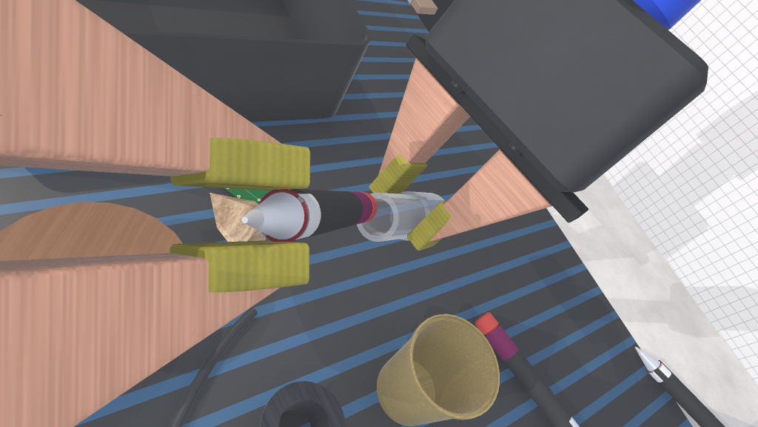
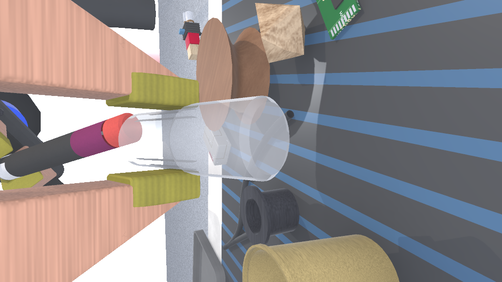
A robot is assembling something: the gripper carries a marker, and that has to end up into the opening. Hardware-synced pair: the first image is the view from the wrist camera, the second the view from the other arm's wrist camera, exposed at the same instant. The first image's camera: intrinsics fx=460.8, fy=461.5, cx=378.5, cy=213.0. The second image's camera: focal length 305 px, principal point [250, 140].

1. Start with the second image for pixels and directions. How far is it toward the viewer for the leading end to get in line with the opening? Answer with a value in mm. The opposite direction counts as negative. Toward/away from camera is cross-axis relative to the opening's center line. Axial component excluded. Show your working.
The second image: leading end at [132, 127], opening at [143, 139]
The first image: leading end at [362, 207], opening at [376, 217]
Let g be the gap along the axis, d the offset away from the second image's camera, and s the offset downward in the second image
s ≈ -5.1 mm
In the second image it looks 4.0 mm out along the axis: 0.56 g - 0.83 d - 0.03 s = 4.0
In the first image it looks 5.5 mm out along the axis: 0.48 g + 0.71 d - 0.52 s = 5.5
Solving: g = 6.4 mm, d = -0.3 mm
Final answer: -0.3
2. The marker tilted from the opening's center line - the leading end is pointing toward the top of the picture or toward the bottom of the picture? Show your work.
Leading end at [132, 127]
50 mm back along its center line: [53, 153]
If it were straight, that would be at [75, 130]
The difference has a component of 21.9 px toward the bottom of the picture
At about 2.07 px/mm, that's 21.9 / 2.07 = 10.6 mm
Its tail end leans asin(10.6 / 50) = 12° that way, so its leading end points toward the top of the picture
Final answer: up
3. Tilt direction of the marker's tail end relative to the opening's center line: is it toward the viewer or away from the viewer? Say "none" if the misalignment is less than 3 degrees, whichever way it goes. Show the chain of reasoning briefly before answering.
Leading end at [132, 127]
50 mm back along its center line: [53, 153]
If it were straight, that would be at [75, 130]
The difference has a component of 25.6 px toward the viewer
At about 2.25 px/mm, that's 25.6 / 2.25 = 11.4 mm
Its tail end leans asin(11.4 / 50) = 13° that way, so its leading end points away from the viewer
Final answer: toward
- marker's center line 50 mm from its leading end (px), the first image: [328, 210]
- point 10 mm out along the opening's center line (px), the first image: [364, 217]
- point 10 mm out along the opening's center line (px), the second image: [128, 139]
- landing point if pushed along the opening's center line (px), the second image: [141, 126]
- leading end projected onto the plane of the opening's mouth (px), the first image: [370, 207]
